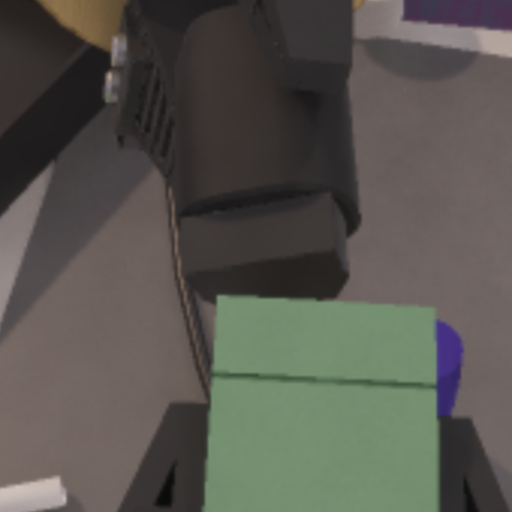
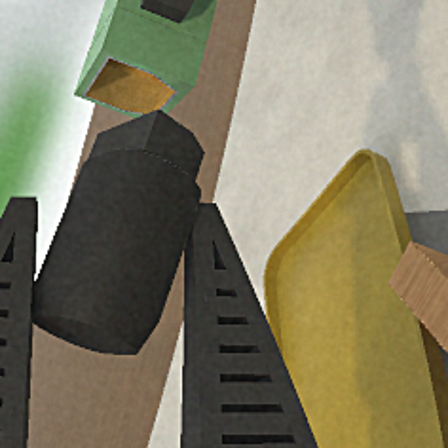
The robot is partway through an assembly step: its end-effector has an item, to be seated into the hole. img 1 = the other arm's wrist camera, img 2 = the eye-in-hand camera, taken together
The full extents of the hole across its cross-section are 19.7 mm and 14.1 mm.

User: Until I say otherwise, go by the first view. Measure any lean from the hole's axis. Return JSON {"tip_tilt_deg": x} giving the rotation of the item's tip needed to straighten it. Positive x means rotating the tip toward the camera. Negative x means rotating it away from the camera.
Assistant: {"tip_tilt_deg": 4}
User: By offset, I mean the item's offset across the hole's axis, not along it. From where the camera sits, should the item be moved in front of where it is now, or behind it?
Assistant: in front
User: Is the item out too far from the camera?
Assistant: Yes
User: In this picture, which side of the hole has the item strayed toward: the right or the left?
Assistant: It has strayed toward the left.
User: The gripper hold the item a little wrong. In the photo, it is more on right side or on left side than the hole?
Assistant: Left side
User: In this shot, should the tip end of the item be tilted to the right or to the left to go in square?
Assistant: It should be tilted to the left.
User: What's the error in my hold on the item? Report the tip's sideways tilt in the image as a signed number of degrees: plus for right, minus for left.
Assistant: 4°
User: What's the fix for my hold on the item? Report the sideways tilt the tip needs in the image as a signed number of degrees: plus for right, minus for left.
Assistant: -4°
